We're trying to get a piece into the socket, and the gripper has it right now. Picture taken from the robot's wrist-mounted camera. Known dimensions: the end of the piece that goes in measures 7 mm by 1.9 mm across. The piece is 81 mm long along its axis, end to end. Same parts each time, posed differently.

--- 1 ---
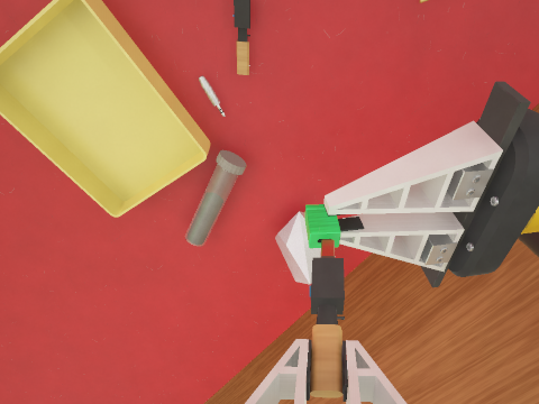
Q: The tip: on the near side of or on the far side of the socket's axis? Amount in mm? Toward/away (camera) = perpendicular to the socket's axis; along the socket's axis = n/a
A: Near side, 1.4 mm
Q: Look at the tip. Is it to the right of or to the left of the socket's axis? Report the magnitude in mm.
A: Right, 1.5 mm
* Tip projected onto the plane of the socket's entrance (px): (327, 238)
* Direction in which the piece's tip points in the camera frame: [0.03, -0.77, 0.64]
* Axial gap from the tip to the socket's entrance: 1.7 mm

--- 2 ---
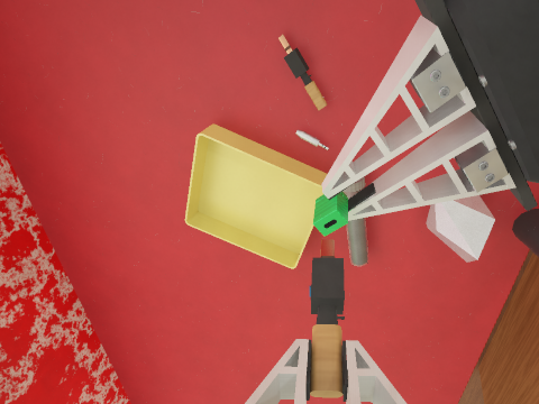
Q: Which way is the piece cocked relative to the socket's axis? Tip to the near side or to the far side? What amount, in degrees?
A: Near side, 4 deg
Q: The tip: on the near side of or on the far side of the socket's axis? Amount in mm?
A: Far side, 1.5 mm
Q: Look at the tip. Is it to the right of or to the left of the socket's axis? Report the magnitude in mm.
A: Left, 0.7 mm
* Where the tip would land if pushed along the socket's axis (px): (328, 226)
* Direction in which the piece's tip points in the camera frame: [0.03, -0.77, 0.64]
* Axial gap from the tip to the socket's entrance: 12.1 mm

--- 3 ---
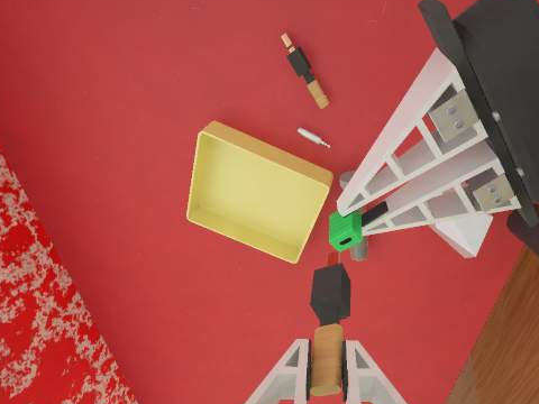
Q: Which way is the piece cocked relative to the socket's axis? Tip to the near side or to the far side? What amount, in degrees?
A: Far side, 7 deg
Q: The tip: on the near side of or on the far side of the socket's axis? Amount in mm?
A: Near side, 4.1 mm
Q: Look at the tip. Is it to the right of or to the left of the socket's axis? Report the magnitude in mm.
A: Left, 6.3 mm
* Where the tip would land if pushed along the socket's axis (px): (334, 236)
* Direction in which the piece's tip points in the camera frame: [0.08, -0.67, 0.74]
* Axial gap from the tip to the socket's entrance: 13.4 mm

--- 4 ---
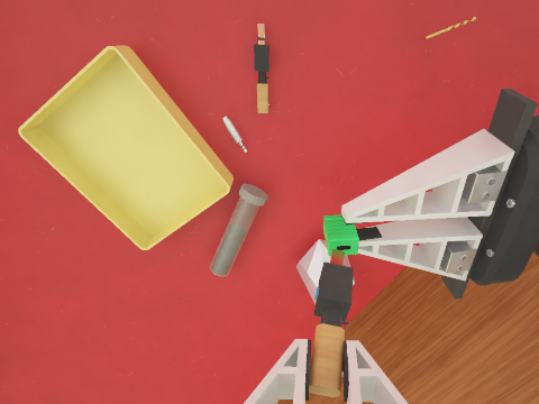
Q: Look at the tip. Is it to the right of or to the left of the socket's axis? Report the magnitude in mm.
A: Left, 3.2 mm
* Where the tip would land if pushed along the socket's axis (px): (337, 248)
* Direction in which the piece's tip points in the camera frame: [0.11, -0.69, 0.72]
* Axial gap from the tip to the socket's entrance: 2.4 mm

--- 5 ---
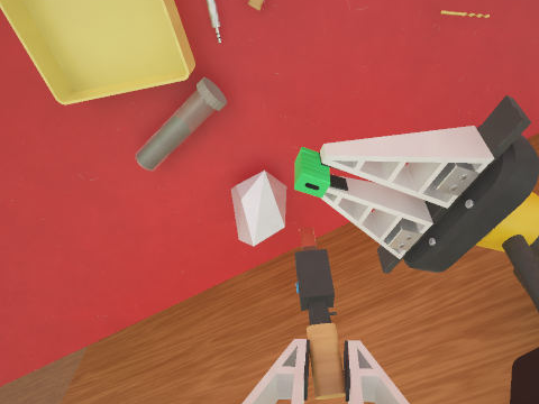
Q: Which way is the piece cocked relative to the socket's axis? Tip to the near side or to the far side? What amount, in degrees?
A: Near side, 6 deg
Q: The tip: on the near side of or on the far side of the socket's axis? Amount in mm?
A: Far side, 7.0 mm
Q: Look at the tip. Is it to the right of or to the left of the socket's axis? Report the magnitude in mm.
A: Left, 3.3 mm
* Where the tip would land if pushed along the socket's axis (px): (306, 197)
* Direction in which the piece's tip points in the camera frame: [-0.13, -0.85, 0.50]
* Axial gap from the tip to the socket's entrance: 22.7 mm

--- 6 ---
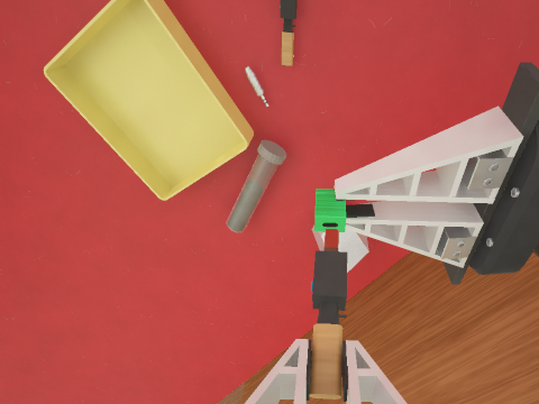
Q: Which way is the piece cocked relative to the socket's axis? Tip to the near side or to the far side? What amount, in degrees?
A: Near side, 7 deg
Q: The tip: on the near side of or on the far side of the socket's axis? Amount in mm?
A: Near side, 3.7 mm
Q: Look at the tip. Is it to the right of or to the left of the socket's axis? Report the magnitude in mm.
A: Right, 1.0 mm
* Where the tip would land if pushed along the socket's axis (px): (332, 219)
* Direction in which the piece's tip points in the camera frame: [0.06, -0.84, 0.53]
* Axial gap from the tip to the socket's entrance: 8.0 mm

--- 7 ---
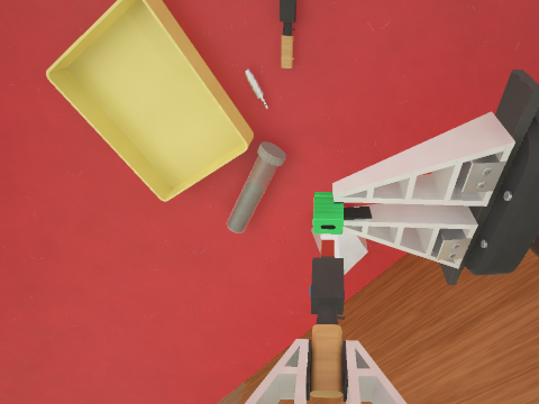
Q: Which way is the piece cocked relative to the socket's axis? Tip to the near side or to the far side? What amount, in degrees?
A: 0 deg
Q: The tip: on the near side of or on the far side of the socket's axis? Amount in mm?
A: 0.0 mm
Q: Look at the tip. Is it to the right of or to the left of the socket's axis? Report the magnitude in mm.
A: 0.0 mm
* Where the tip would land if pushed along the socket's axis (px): (328, 227)
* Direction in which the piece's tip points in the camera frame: [0.03, -0.77, 0.64]
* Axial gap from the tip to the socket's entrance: 10.2 mm

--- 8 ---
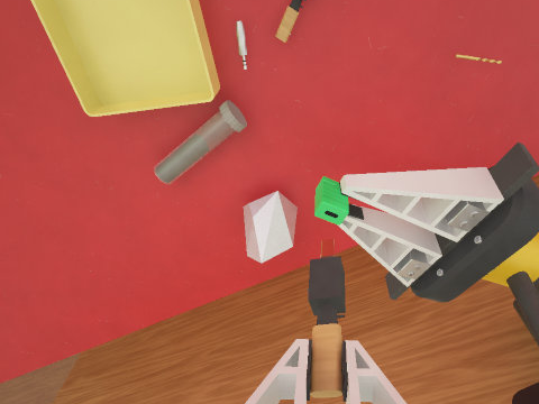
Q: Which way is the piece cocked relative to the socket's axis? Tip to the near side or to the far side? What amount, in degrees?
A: 0 deg
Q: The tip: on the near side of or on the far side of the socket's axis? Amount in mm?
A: Far side, 1.7 mm
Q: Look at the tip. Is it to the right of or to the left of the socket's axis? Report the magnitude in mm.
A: Left, 1.8 mm
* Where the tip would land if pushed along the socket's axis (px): (328, 216)
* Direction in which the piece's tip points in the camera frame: [0.03, -0.77, 0.64]
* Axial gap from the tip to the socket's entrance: 18.6 mm
